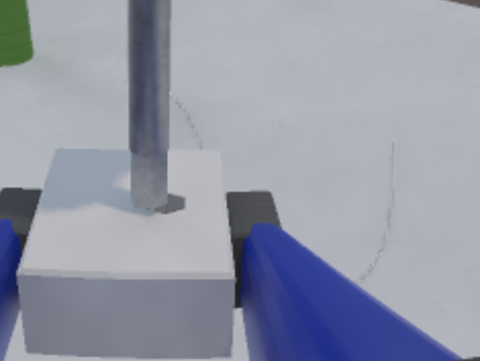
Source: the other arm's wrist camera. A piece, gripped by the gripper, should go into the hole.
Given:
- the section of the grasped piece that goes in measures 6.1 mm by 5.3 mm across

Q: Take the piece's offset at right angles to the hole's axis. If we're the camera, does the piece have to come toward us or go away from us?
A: away from us

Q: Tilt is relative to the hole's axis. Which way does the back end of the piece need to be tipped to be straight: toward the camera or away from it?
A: The back end needs to be tipped away from the camera.

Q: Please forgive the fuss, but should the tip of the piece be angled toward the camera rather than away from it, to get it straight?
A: Yes

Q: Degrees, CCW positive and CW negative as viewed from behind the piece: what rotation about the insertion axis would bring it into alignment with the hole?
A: -9°

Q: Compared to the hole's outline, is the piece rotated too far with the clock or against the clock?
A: against

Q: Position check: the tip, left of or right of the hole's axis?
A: Left

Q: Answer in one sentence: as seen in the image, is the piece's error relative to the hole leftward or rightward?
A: Its error is leftward.

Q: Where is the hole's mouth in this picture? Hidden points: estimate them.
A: [165, 202]

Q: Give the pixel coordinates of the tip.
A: [148, 201]

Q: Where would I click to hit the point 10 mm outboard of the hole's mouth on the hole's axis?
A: [165, 147]

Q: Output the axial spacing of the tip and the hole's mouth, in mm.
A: 1.2 mm

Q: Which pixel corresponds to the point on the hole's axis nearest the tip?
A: [165, 195]

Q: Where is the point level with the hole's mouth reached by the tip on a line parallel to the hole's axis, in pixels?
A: [149, 207]
